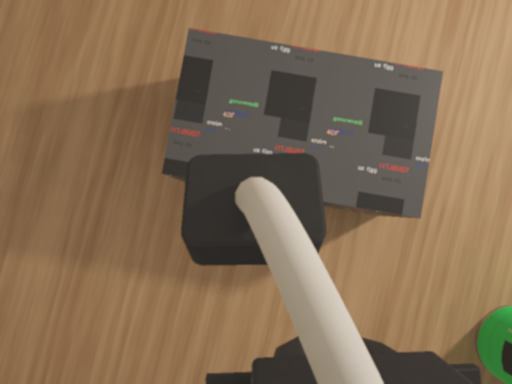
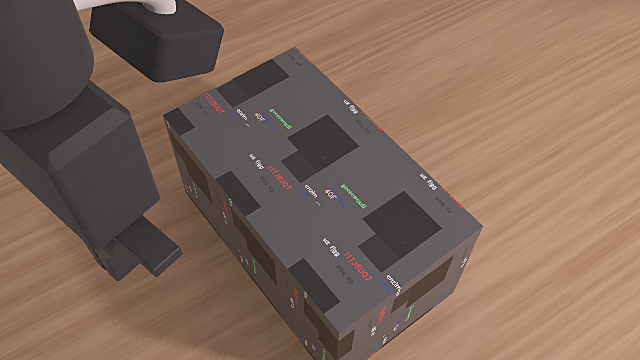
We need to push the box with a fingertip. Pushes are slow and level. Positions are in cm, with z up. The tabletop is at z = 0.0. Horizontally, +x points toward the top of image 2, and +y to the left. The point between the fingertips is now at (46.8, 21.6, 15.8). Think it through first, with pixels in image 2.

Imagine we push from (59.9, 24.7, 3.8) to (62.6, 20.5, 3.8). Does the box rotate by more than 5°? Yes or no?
Center of mass: (313, 206)
Path: (149, 179) to (208, 151)
Looking along the push, its line passes 9.4 cm left of the center of mass.
Pushing on the left turns it clockwise.
Answer: Yes
